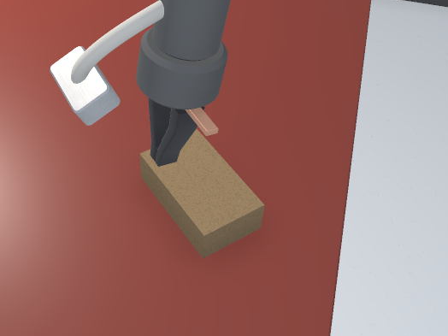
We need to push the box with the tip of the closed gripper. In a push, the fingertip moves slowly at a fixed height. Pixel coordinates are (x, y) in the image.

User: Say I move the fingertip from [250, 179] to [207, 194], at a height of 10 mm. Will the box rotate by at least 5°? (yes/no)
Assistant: no

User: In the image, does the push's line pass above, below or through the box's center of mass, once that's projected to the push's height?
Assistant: Through it

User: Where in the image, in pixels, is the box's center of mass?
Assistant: [199, 190]

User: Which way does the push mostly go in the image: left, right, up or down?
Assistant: left
